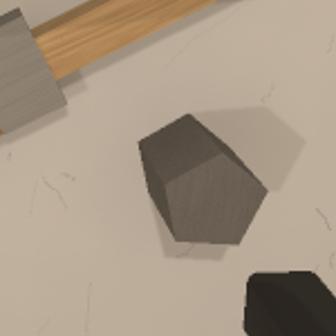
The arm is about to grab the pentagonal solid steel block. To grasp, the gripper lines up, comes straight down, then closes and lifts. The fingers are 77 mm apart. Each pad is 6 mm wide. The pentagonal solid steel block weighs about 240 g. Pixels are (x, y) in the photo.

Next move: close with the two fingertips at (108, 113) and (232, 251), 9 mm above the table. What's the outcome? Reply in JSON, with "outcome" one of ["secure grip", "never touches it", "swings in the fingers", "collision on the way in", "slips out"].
{"outcome": "secure grip"}
